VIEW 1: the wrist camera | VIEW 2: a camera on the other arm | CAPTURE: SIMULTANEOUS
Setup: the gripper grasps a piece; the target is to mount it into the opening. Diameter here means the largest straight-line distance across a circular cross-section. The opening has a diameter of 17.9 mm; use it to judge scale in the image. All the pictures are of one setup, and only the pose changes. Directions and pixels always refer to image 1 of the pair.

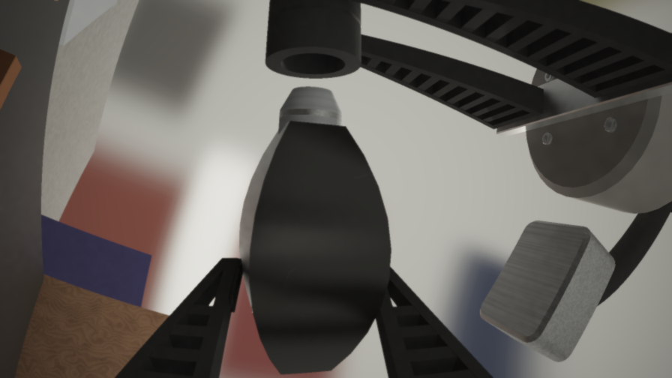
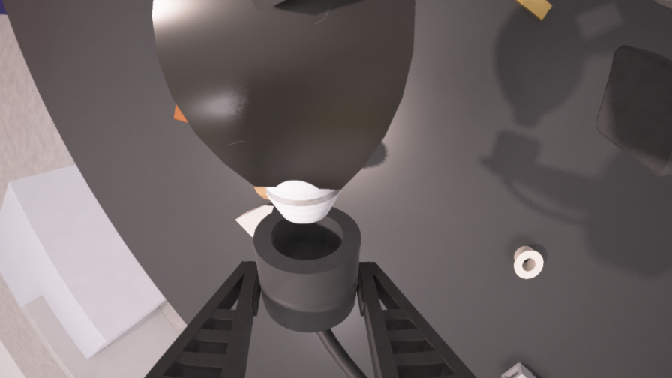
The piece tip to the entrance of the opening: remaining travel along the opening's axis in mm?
7.8 mm

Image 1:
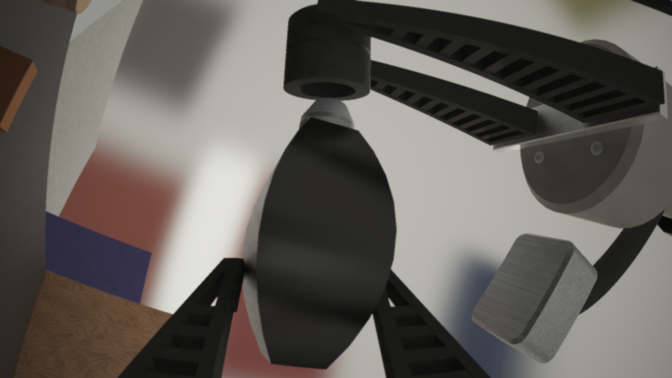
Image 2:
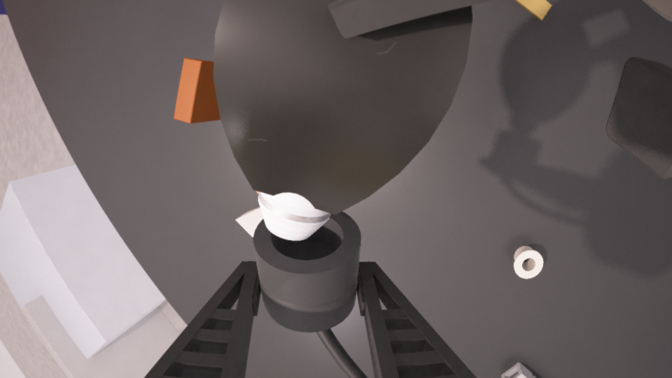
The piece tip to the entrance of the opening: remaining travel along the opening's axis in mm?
4.2 mm

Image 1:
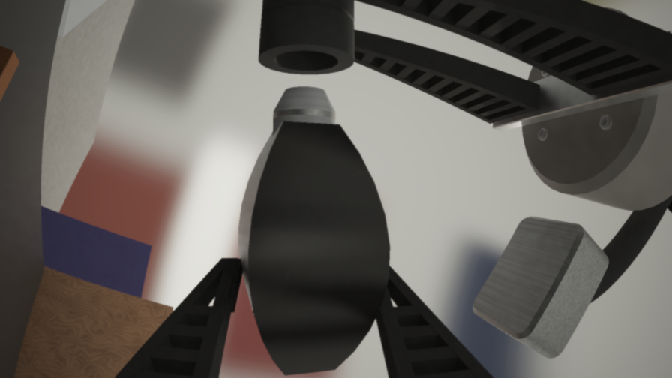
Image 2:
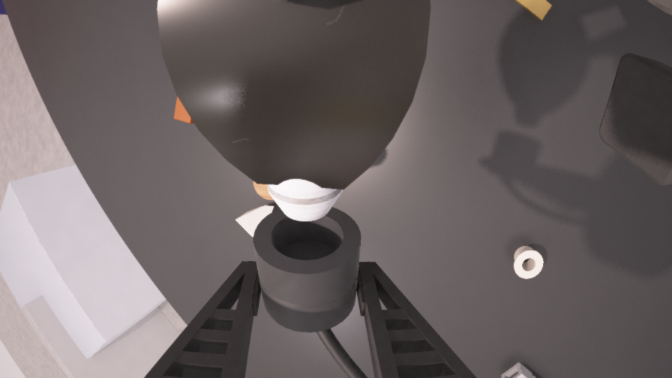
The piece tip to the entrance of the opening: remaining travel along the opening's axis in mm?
8.7 mm
